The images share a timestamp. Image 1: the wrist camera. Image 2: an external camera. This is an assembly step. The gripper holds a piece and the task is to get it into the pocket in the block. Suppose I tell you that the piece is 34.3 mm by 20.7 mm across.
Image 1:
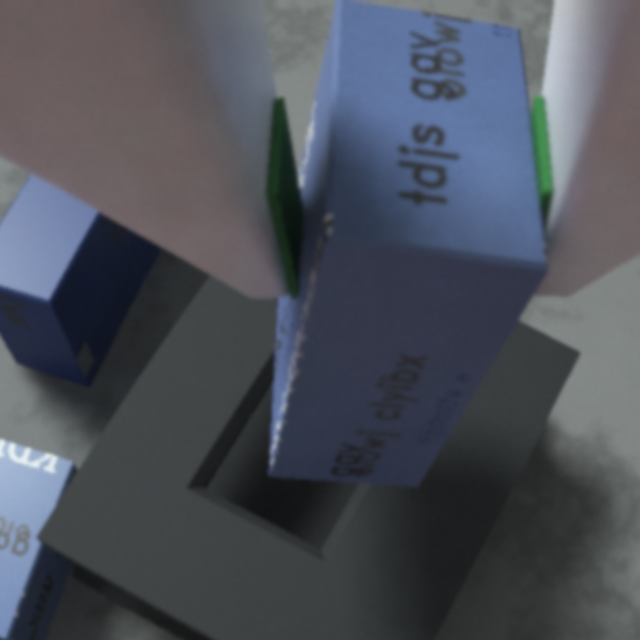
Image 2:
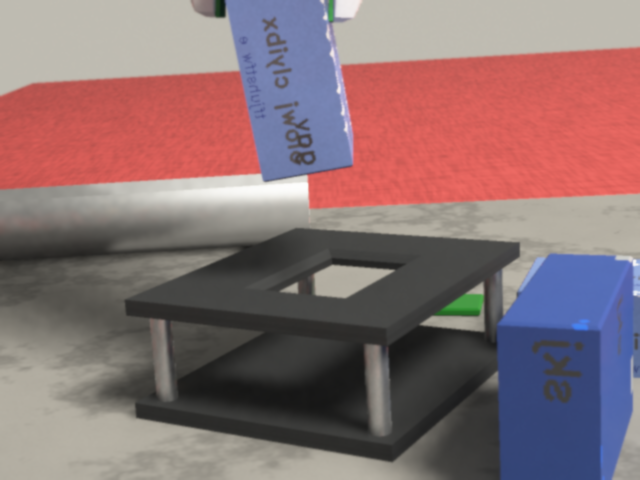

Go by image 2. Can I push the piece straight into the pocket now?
No. Tilt the piece's upper end 7° right and 3° away from the camera, pivoting on its leading end. Turn it 28° clockwise, as seen from its upper end. Shift the piece 4.5 mm right and 3.5 mm toward the camera. Then slide it straight in.
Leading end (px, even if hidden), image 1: (345, 374)
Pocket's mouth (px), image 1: (313, 426)
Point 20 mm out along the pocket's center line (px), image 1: (314, 375)
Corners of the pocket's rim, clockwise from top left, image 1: (308, 317), (421, 373), (321, 546), (202, 483)
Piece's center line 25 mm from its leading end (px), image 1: (378, 278)
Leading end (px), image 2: (310, 159)
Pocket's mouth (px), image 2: (336, 271)
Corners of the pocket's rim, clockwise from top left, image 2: (255, 286), (331, 250), (411, 256), (341, 294)
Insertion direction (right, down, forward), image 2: [0.06, 0.97, 0.22]
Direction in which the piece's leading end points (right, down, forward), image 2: [0.19, 0.95, 0.26]
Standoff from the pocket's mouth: 27.1 mm
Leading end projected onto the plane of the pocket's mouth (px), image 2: (317, 268)
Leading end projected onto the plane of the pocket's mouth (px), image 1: (340, 444)
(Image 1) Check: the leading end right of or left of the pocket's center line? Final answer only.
Right
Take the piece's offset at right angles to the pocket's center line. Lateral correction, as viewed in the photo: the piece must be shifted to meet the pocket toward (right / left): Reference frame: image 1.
Left
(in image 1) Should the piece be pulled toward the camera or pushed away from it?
pushed
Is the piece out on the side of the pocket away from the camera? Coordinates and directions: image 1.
No
